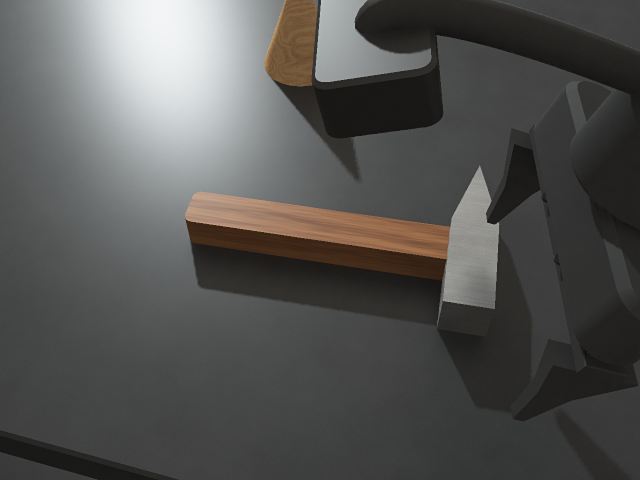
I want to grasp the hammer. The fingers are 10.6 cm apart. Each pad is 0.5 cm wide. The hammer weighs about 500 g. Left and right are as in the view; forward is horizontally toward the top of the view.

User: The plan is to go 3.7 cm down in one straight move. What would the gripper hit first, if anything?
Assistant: The hammer
